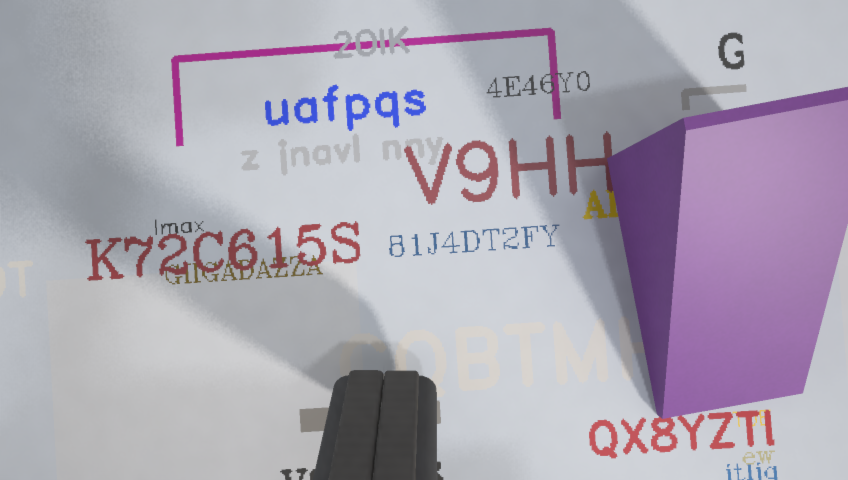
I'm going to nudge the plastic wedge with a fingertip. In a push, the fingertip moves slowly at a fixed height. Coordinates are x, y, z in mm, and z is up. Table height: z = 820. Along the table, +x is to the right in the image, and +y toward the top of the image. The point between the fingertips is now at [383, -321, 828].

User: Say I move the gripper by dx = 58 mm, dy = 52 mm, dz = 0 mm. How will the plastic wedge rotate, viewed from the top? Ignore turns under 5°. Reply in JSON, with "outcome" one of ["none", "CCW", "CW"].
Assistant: {"outcome": "CW"}

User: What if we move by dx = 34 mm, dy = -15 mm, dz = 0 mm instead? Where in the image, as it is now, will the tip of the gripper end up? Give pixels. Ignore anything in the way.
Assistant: [553, 474]

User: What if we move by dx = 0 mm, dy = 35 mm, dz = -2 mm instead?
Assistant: [386, 226]

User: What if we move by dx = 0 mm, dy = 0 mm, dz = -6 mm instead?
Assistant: [388, 391]
